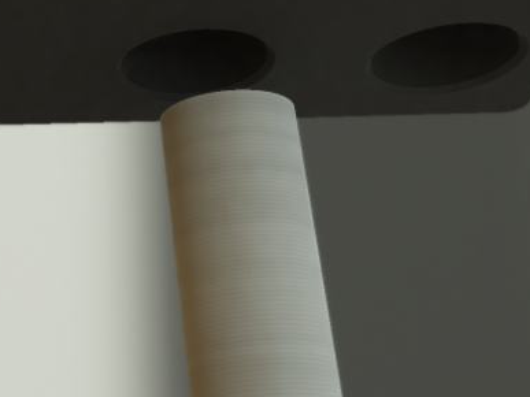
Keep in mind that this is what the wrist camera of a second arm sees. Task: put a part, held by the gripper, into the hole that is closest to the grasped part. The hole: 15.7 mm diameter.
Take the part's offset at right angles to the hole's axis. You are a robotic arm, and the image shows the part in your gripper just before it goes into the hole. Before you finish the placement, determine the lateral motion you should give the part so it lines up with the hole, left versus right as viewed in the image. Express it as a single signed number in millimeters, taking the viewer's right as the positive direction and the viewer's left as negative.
-2.6 mm

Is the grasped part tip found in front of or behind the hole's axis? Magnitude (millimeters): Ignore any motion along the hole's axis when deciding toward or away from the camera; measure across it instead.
0.1 mm in front

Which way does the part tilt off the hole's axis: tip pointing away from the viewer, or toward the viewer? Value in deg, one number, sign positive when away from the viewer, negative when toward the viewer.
-4
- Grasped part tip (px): [226, 115]
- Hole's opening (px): [194, 67]
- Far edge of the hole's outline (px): [199, 97]
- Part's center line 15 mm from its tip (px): [246, 258]
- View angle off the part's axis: 70°
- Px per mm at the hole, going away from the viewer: 4.1
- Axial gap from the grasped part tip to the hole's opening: 6.0 mm
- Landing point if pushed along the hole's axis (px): [219, 63]
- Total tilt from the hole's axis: 4°
